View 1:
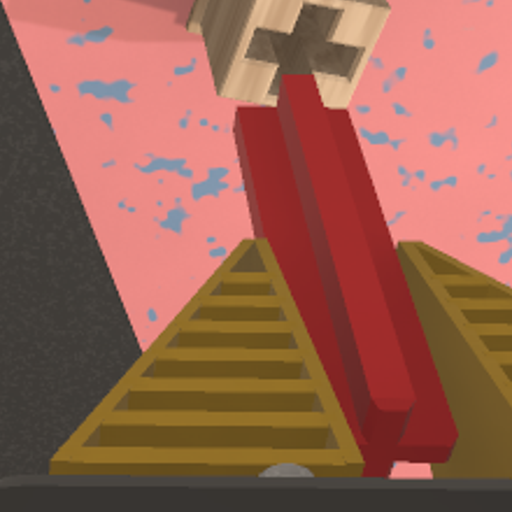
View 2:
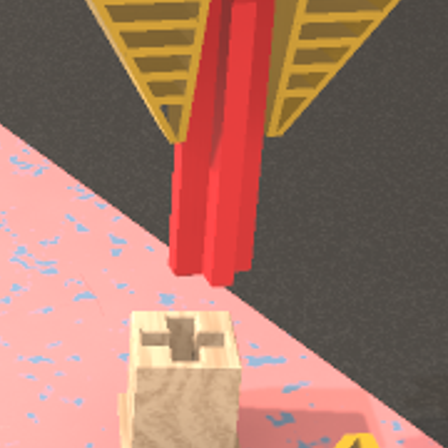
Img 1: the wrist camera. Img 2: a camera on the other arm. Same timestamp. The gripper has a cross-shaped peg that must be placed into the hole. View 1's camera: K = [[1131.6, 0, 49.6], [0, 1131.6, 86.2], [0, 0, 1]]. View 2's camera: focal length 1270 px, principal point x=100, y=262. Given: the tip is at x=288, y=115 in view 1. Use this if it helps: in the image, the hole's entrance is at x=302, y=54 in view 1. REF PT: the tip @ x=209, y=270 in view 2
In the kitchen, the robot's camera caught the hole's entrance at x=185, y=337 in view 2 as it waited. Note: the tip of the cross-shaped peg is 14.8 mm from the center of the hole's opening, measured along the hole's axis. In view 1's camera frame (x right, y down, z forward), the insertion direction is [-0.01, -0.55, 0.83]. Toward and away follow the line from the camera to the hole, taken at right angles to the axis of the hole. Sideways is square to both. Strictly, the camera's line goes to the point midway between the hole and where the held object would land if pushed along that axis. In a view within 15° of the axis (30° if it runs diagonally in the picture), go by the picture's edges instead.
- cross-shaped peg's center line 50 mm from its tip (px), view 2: x=226, y=38
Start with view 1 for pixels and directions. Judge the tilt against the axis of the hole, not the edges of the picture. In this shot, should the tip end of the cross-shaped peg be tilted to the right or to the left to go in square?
It should be tilted to the left.
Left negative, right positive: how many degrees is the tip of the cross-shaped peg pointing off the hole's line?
2°
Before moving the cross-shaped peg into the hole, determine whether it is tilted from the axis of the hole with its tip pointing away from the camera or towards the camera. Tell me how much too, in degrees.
towards, 3 degrees
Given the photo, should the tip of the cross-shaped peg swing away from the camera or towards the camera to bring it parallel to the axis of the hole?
away
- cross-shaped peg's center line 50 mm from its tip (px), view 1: x=360, y=381
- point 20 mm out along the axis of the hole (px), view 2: x=191, y=255
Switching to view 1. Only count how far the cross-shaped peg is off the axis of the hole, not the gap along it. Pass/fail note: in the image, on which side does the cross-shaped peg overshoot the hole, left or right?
Left
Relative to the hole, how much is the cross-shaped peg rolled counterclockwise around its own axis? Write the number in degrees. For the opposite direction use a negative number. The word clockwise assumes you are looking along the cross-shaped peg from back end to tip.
+12
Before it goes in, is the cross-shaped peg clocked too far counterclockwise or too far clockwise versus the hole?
counterclockwise
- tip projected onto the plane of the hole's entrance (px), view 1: x=271, y=63
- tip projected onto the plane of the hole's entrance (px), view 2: x=204, y=330
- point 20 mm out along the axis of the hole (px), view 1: x=329, y=126
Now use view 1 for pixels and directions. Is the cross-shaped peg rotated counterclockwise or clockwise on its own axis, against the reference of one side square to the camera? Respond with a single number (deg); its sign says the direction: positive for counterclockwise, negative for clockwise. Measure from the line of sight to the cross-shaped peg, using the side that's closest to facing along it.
-20
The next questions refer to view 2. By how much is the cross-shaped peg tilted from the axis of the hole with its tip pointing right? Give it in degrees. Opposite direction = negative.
0
